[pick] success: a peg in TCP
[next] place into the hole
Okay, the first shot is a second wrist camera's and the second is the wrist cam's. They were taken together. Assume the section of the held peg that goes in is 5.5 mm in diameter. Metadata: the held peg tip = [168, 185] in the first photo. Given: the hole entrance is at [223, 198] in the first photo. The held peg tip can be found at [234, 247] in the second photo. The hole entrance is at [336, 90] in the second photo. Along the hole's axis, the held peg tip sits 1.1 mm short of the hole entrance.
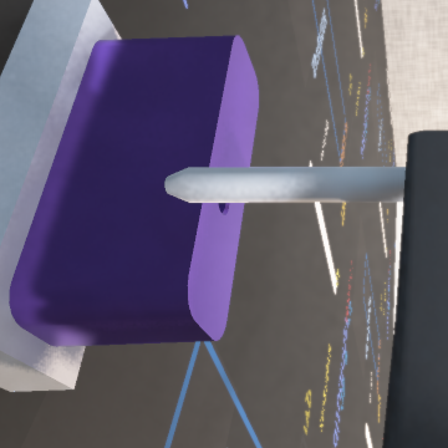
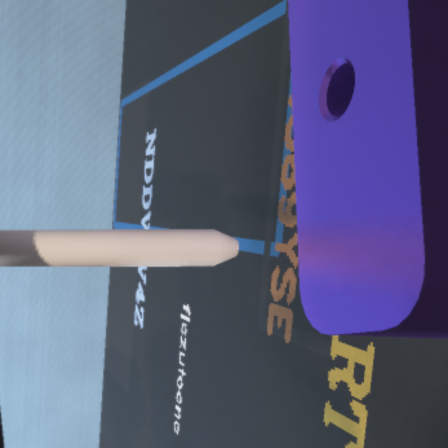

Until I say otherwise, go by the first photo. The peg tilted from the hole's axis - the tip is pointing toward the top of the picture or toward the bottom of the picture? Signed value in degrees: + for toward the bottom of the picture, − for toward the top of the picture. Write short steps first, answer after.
Tip at [168, 185]
30 mm back along its center line: [361, 184]
If it were straight, that would be at [361, 178]
The difference has a component of 6.2 px toward the bottom of the picture
At about 6.44 px/mm, that's 6.2 / 6.44 = 1.0 mm
Its back end leans asin(1.0 / 30) = 2° that way, so its tip points toward the top of the picture
So: -2
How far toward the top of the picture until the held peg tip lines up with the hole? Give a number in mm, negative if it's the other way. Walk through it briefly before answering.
Tip at [168, 185], hole at [223, 198]
Gap along the axis ≈ 1.1 mm
Pushed straight in, it lands at [161, 185]
Its miss has a component of 14.8 px toward the top of the picture
Scale that way ≈ 5.61 px/mm
Offset = 14.8 / 5.61 = 2.6 mm
So: -2.6
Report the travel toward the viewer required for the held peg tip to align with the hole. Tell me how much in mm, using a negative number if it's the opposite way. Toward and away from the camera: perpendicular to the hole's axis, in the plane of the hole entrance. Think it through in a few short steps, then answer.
The first photo: tip at [168, 185], hole at [223, 198]
The second photo: tip at [234, 247], hole at [336, 90]
Let g be the gap along the axis, d the offset away from the first photo's camera, and s the offset downward in the first photo
s ≈ -2.6 mm
In the first photo it looks -8.0 mm out along the axis: 0.95 g + 0.32 d = -8.0
In the second photo it looks 22.7 mm across the axis (down is positive): -0.85 d + 0.52 s = 22.7
Solving: g = 1.1 mm, d = -28.3 mm
So: -28.3
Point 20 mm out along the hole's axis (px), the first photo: [323, 194]
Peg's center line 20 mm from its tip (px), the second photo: [100, 248]
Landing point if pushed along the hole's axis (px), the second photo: [241, 247]
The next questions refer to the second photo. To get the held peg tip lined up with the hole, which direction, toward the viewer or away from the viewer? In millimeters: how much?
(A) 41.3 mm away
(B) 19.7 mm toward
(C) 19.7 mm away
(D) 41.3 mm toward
B
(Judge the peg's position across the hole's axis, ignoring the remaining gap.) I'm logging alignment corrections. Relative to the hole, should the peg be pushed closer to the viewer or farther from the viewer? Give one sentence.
It should be pushed closer to the viewer.
